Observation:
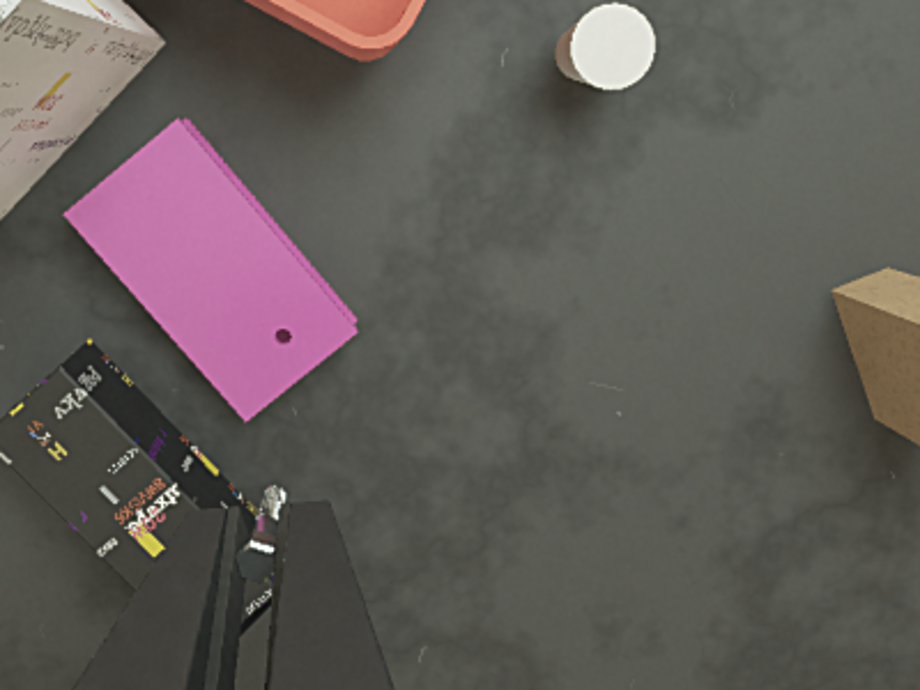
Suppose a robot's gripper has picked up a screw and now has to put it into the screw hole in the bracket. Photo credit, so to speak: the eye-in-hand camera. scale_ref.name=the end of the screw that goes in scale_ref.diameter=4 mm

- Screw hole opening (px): (283, 336)
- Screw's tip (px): (274, 496)
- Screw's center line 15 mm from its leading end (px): (260, 548)
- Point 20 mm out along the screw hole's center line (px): (276, 360)
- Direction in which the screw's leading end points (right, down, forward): [0.03, -0.18, 0.98]
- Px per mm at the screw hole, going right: 3.8
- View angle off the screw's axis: 32°
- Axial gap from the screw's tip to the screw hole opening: 75.2 mm
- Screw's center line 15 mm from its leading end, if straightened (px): (265, 543)
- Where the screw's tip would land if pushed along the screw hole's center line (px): (299, 359)
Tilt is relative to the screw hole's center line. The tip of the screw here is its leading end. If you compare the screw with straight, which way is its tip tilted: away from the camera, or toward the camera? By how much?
Toward the camera, 4 degrees
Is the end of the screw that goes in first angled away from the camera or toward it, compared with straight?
toward
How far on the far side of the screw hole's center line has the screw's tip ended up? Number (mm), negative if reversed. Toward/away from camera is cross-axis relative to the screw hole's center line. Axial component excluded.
5.0
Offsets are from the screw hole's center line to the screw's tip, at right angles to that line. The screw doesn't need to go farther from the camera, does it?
No, it doesn't.
